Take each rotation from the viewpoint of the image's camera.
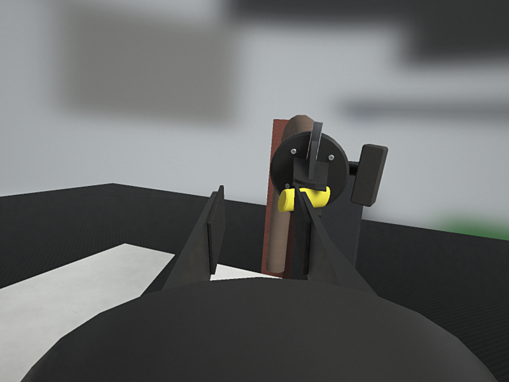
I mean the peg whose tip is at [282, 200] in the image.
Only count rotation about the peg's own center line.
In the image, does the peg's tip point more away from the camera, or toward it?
Toward
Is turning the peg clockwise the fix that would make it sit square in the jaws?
No
